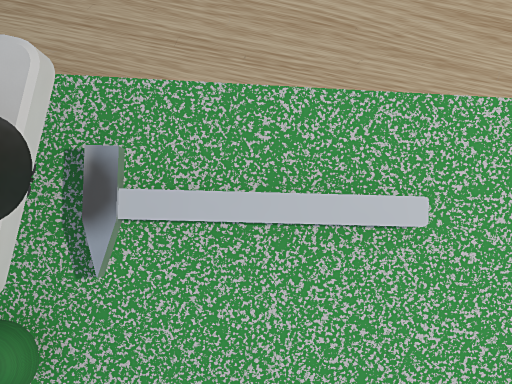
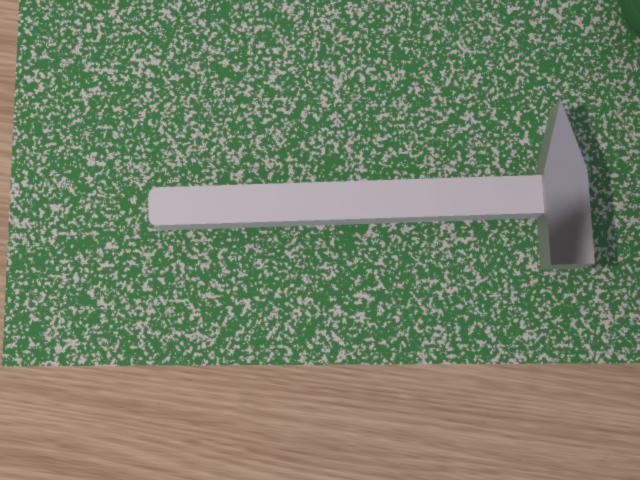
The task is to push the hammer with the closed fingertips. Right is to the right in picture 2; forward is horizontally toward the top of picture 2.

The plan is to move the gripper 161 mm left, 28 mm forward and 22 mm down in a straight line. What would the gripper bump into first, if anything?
The hammer
